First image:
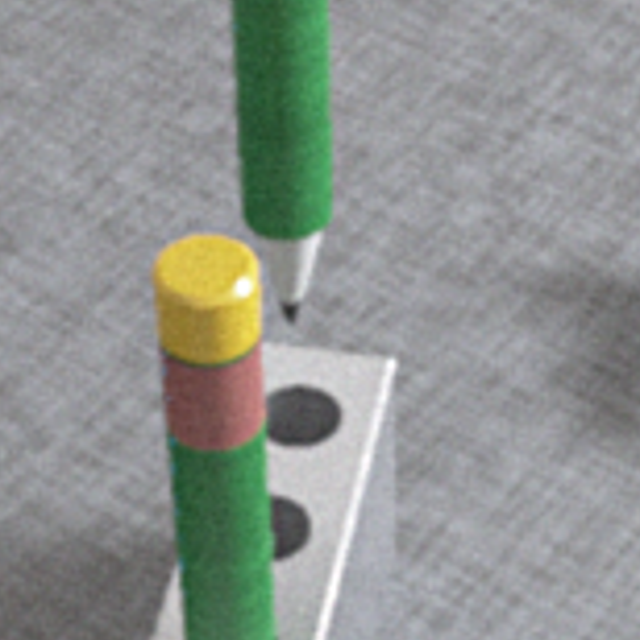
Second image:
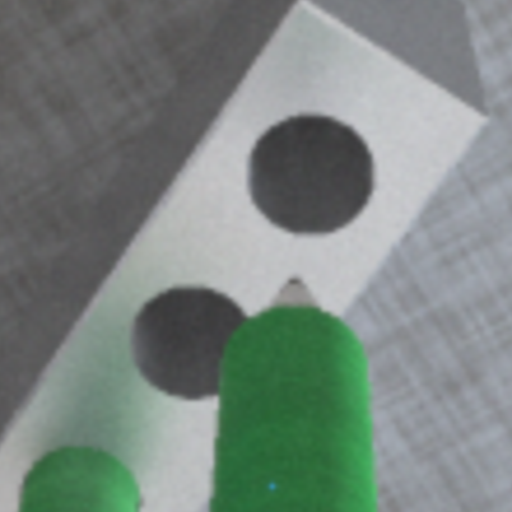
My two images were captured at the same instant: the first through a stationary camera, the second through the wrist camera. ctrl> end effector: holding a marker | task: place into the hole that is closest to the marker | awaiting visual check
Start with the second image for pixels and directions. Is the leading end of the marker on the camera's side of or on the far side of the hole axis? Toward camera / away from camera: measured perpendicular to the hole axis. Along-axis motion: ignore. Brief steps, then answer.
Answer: The second image: leading end at x=294, y=282, hole at x=310, y=175
The first image: leading end at x=291, y=320, hole at x=298, y=416
Let g be the gap along the axis, d the offset away from the second image's camera, and s the offset to the right in the second image
s ≈ -1.6 mm
In the second image it looks 11.0 mm out along the axis: 0.34 g + 0.94 d + 0.01 s = 11.0
In the first image it looks 15.0 mm out along the axis: 0.69 g - 0.68 d + 0.24 s = 15.0
Solving: g = 25.0 mm, d = 2.7 mm
Final answer: Far side
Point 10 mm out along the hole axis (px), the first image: x=296, y=373
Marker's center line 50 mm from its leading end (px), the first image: x=281, y=68
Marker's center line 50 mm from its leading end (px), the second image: x=293, y=504
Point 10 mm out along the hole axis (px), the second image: x=310, y=206
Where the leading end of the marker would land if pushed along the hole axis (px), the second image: x=296, y=199
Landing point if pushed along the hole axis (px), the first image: x=295, y=430
